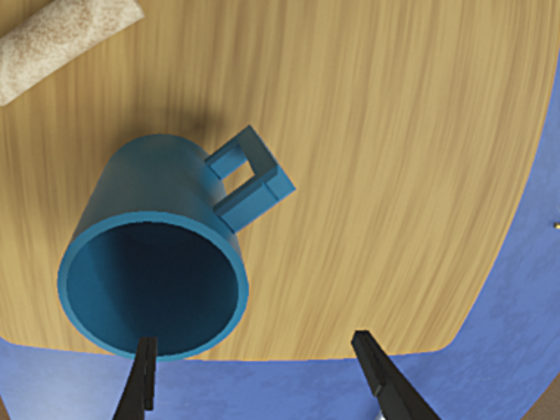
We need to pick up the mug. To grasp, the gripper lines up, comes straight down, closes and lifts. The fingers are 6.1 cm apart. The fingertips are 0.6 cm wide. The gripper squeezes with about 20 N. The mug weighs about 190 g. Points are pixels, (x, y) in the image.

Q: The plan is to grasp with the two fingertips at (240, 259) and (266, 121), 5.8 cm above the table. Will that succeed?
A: No.
